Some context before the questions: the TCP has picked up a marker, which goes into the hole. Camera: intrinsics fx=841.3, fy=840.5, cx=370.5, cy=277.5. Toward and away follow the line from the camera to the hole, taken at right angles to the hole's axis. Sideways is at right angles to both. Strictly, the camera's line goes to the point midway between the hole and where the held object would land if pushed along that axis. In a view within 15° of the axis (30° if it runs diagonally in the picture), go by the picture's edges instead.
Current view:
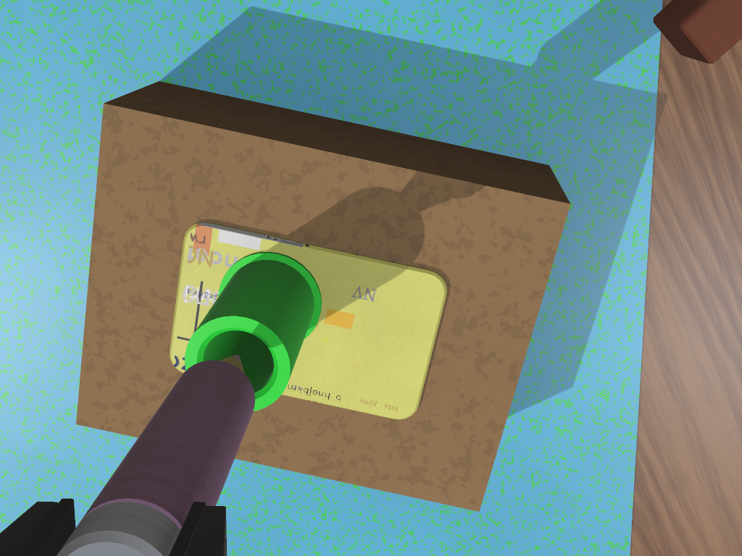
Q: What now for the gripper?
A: Swing the marker's tail end 8 degrees away from the camera, pivoting on its leading end. Shift the marker 1 mm right and 2 mm away from the camera. Then push it straight in.
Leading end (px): (236, 358)
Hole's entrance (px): (237, 365)
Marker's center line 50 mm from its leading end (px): (189, 445)
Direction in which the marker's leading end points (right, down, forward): [0.01, -0.22, 0.97]
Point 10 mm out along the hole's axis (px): (227, 384)
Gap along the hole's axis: 0 mm
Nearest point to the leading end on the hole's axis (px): (237, 365)
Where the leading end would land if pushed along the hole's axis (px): (236, 357)
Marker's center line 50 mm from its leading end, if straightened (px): (174, 476)
